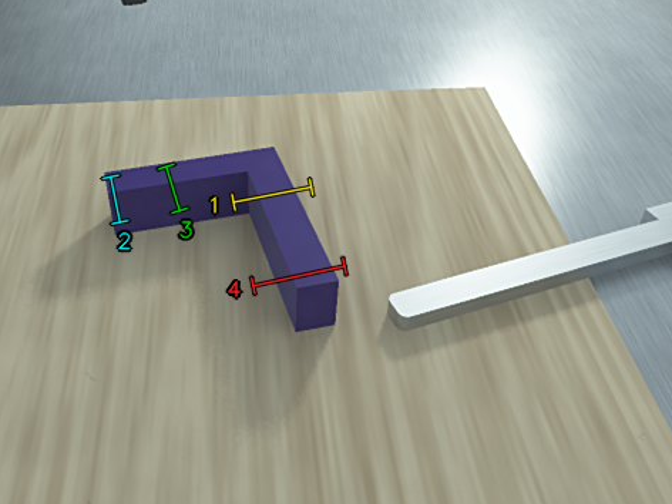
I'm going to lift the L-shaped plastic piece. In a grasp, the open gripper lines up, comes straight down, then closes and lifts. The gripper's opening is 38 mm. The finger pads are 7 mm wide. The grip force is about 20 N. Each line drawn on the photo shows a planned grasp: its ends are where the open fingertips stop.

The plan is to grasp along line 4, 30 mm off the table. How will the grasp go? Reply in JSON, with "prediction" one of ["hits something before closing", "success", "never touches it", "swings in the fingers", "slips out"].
{"prediction": "never touches it"}
